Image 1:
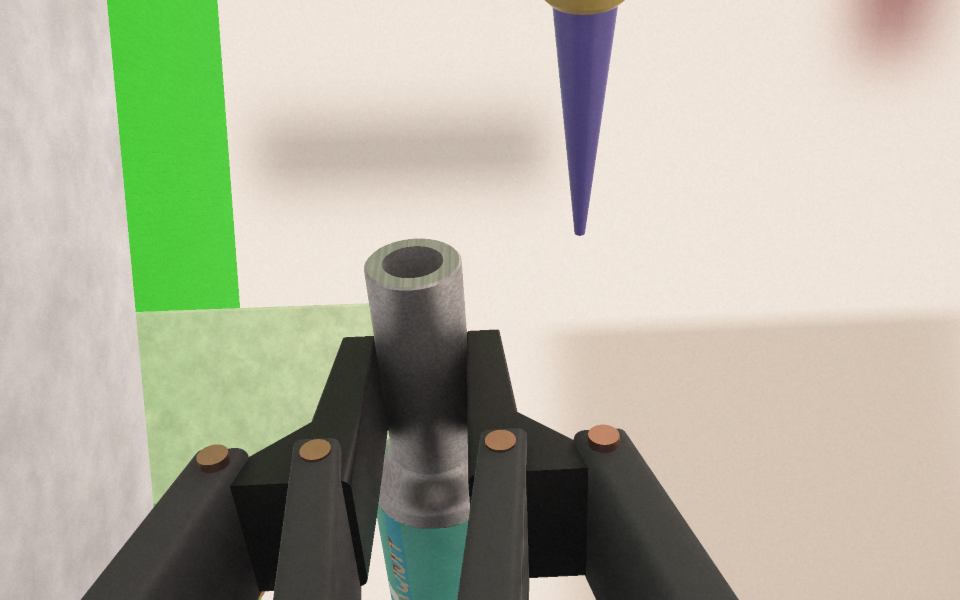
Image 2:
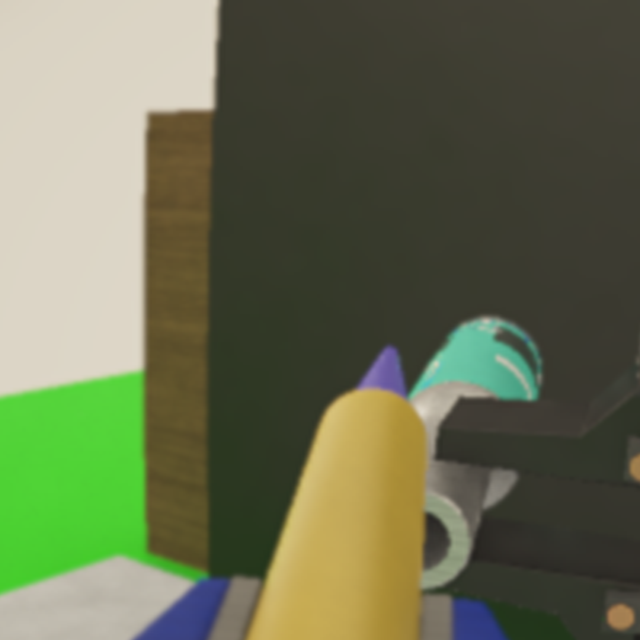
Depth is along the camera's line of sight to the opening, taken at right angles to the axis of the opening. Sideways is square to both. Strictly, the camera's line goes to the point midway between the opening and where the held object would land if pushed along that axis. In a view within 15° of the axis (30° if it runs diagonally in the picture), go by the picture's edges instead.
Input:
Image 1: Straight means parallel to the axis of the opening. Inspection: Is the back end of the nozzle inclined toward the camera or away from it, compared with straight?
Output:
The back end is inclined 8° toward the camera.
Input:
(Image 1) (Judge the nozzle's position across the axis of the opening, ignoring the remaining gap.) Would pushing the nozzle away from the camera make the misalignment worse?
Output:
Yes
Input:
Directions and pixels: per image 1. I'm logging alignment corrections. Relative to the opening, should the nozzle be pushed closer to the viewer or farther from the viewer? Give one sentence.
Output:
It should be pushed closer to the viewer.
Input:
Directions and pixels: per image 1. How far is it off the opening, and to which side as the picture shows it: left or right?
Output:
29.7 mm to the right
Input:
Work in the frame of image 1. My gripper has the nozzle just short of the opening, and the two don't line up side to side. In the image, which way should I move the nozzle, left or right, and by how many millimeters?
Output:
Left, 29.7 mm
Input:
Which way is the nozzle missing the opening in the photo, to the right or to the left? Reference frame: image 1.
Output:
It's missing it to the right.
